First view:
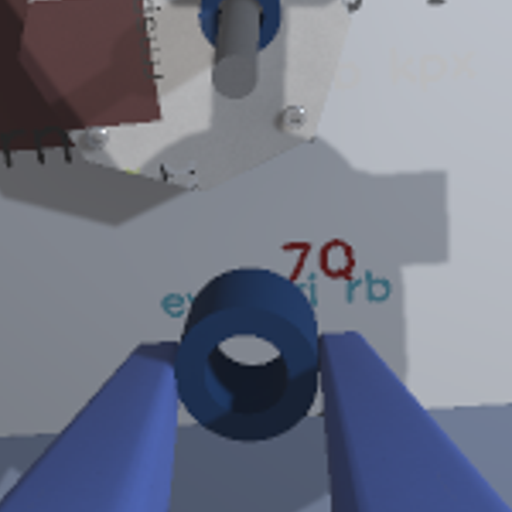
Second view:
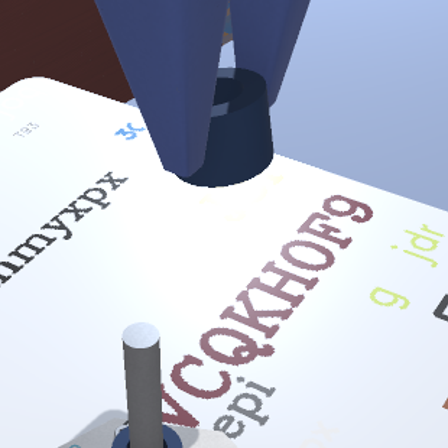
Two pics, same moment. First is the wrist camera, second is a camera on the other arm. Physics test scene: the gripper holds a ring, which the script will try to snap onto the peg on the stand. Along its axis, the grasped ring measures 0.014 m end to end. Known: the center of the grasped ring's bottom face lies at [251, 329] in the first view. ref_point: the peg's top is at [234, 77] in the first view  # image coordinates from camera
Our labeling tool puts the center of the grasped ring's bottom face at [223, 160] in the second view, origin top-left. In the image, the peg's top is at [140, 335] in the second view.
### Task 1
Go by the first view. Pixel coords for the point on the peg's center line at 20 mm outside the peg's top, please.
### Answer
[231, 115]

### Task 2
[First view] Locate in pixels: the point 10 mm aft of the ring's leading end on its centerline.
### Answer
[247, 360]

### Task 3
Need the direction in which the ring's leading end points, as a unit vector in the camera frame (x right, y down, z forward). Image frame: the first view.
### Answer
[0.08, -0.19, 0.98]

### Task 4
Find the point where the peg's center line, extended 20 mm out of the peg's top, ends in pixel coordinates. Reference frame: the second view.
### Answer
[137, 271]

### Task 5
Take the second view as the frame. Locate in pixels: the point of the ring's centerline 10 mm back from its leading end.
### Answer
[216, 113]

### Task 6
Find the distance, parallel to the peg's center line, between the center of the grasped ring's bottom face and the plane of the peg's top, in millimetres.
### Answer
55 mm

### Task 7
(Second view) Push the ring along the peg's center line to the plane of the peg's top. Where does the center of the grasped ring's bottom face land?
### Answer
[217, 363]

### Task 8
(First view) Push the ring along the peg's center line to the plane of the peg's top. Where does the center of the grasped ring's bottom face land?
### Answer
[255, 171]

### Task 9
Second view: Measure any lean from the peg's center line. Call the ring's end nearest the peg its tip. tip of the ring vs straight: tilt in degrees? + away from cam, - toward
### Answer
-4.1°

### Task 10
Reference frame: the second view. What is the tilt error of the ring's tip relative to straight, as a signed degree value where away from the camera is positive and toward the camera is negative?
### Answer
-4.1°

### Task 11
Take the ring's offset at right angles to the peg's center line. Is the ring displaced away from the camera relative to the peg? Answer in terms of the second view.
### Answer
No

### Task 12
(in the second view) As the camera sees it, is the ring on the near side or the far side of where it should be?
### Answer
the near side

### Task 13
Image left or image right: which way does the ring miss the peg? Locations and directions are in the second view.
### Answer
Image right

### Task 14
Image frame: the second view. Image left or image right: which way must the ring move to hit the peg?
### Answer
Image left

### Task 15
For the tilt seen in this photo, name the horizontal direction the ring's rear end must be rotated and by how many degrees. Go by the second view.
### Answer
Right, 8.6°

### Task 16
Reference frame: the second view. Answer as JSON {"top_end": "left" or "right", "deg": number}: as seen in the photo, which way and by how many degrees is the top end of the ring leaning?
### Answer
{"top_end": "left", "deg": 8.6}
